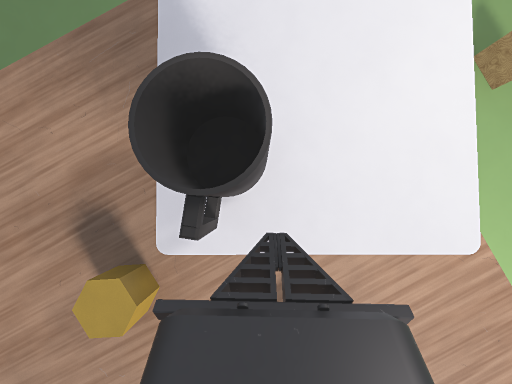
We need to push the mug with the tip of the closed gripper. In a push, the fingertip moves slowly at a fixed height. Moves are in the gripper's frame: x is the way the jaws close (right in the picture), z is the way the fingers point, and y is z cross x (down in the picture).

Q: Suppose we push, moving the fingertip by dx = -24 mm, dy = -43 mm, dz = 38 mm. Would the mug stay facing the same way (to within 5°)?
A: No

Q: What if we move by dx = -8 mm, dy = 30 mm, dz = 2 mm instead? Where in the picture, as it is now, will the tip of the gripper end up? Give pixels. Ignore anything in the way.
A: (262, 259)
